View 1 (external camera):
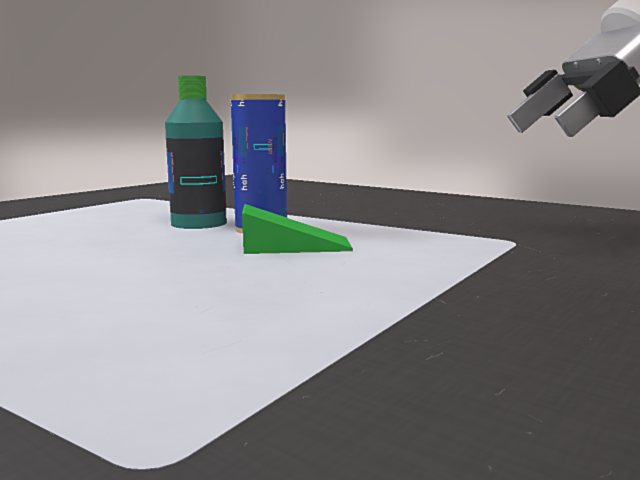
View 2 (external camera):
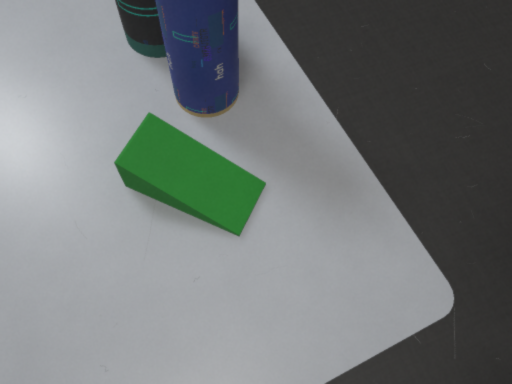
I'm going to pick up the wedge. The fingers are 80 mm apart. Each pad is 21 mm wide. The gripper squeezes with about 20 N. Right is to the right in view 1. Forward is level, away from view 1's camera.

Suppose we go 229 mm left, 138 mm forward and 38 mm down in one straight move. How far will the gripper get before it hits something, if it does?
About 255 mm
